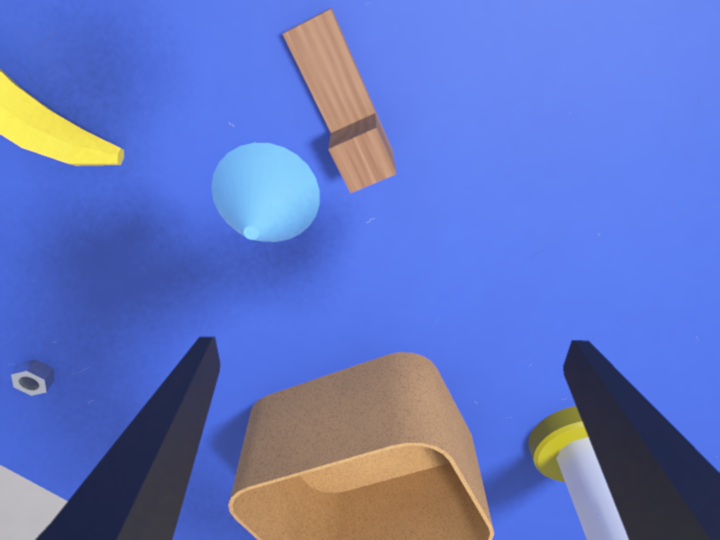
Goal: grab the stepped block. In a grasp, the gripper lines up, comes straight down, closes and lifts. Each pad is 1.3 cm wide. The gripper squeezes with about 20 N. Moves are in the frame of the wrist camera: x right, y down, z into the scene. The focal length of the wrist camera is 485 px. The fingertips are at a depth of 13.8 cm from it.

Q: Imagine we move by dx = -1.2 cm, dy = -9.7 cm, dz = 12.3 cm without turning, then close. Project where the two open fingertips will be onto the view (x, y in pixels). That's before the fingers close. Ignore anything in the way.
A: (261, 132) and (446, 134)

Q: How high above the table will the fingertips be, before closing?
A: 3.7 cm

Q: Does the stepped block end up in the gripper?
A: No

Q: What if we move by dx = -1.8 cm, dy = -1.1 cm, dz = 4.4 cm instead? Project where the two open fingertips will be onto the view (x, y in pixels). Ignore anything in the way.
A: (203, 301) and (468, 303)

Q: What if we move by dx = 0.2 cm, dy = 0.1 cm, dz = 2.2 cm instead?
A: (244, 342) and (545, 345)

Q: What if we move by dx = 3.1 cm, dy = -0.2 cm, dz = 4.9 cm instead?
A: (337, 323) and (594, 326)

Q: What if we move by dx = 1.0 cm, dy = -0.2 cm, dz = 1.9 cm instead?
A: (266, 333) and (574, 336)

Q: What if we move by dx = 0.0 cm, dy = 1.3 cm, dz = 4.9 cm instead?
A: (255, 363) and (512, 366)

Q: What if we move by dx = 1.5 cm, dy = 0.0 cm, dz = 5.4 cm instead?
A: (296, 327) and (547, 330)

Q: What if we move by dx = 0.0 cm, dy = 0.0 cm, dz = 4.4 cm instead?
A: (252, 330) and (516, 333)
